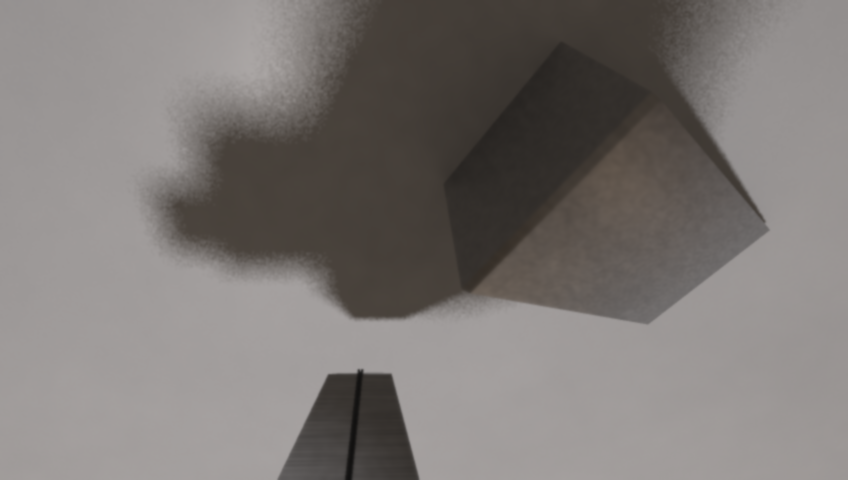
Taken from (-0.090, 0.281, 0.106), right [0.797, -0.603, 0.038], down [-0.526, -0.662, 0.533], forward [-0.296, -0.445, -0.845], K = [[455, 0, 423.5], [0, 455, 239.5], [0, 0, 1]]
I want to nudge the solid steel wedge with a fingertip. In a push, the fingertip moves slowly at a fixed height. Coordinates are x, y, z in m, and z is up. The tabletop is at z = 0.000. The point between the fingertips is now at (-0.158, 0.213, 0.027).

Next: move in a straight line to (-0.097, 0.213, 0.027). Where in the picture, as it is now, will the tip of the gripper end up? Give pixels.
(570, 266)

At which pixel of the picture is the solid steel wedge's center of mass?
(600, 208)

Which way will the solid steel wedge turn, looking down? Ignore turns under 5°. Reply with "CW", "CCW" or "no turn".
no turn
